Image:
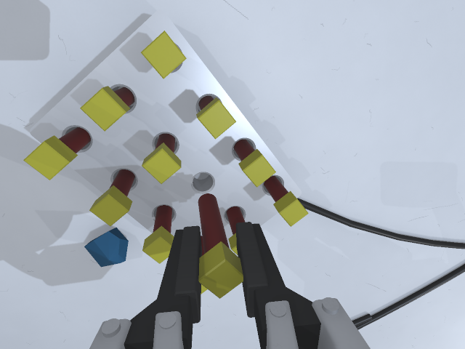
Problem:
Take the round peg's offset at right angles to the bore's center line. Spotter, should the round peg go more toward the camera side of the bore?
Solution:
No
